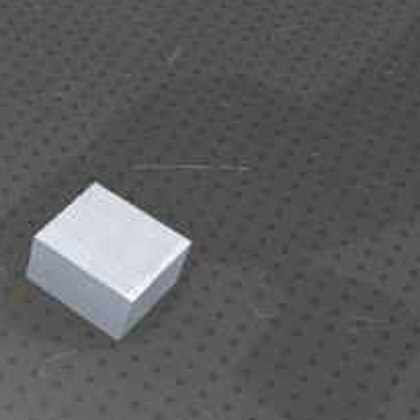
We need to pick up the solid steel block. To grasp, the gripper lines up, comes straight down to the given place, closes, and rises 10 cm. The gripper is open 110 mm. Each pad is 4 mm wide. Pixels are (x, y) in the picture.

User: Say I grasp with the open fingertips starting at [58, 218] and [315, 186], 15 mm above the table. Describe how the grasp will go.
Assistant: A finger catches its edge, and pushes it aside.
